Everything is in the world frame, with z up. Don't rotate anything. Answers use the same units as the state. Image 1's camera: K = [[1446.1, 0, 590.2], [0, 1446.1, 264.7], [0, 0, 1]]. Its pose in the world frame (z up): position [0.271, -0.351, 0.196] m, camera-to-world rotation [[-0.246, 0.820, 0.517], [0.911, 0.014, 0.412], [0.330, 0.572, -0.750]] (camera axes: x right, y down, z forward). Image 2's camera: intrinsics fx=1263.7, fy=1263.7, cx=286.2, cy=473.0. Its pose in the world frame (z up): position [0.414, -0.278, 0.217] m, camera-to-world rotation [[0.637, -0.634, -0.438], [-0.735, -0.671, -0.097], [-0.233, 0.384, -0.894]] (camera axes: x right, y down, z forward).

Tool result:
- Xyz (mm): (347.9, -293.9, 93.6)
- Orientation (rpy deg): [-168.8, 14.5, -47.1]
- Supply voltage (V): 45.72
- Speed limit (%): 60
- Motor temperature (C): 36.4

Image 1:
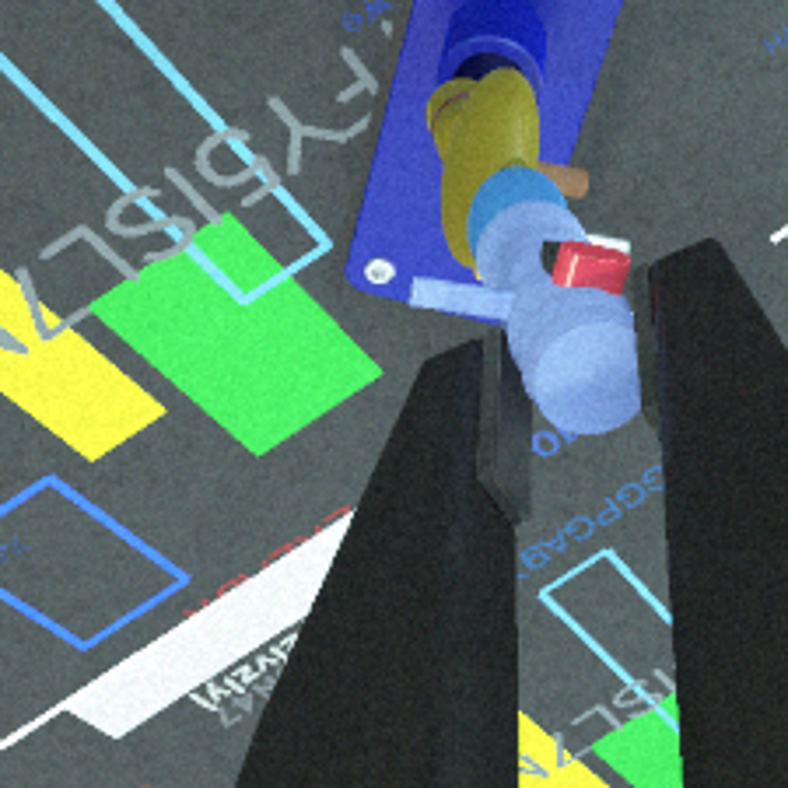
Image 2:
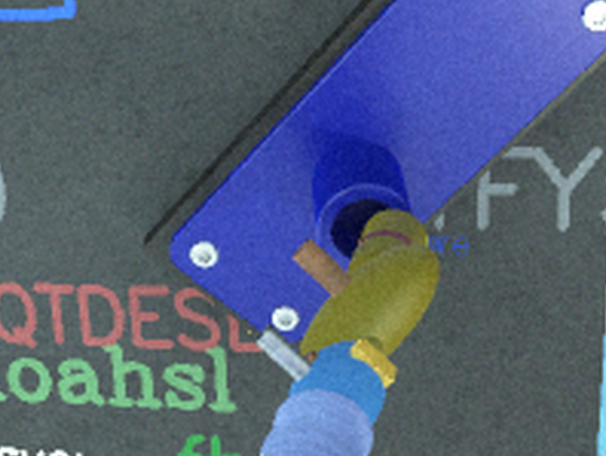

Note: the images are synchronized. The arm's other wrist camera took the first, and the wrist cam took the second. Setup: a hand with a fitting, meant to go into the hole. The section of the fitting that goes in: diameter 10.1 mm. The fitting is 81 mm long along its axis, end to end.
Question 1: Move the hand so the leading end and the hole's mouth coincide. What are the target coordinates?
(344.9, -289.7, 91.4)
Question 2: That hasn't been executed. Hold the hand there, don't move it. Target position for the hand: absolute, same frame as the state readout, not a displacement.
(347.9, -293.9, 93.6)
